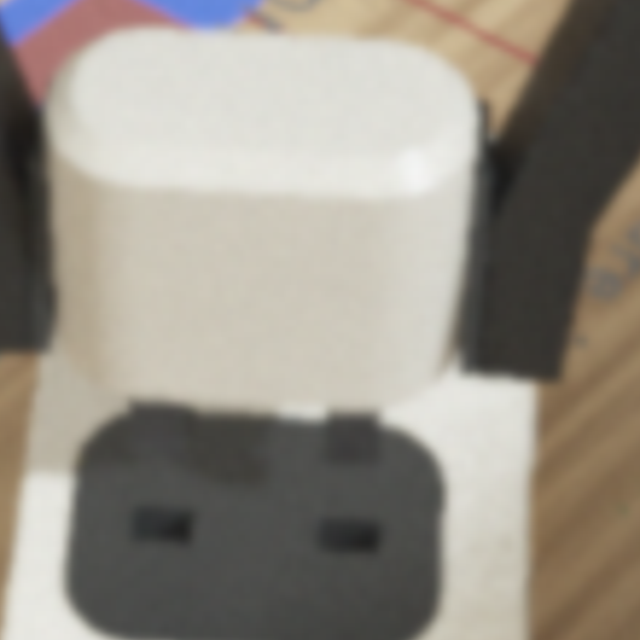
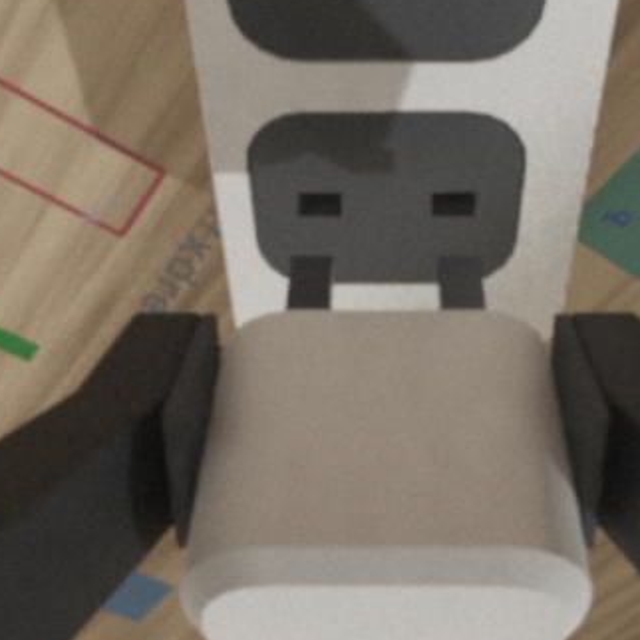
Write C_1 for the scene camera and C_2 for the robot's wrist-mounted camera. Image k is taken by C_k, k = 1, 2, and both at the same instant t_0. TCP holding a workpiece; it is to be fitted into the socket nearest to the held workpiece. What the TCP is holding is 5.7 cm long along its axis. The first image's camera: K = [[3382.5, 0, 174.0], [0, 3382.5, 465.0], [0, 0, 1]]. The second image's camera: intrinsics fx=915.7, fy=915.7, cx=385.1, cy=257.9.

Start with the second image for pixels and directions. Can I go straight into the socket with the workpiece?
Yes. It's lined up and straight, so slide it straight in.
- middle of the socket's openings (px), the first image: [255, 530]
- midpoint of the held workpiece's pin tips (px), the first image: [255, 448]
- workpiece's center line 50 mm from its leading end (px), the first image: [260, 143]
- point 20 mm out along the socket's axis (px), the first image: [257, 422]
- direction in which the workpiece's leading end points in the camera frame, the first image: [0.01, 0.62, 0.79]
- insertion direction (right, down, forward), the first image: [0.01, 0.62, 0.78]
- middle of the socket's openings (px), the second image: [386, 204]
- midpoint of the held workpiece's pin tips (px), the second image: [385, 263]
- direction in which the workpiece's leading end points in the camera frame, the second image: [0.00, -0.66, 0.76]
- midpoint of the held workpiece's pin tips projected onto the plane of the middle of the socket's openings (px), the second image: [385, 203]
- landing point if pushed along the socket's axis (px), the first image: [254, 528]
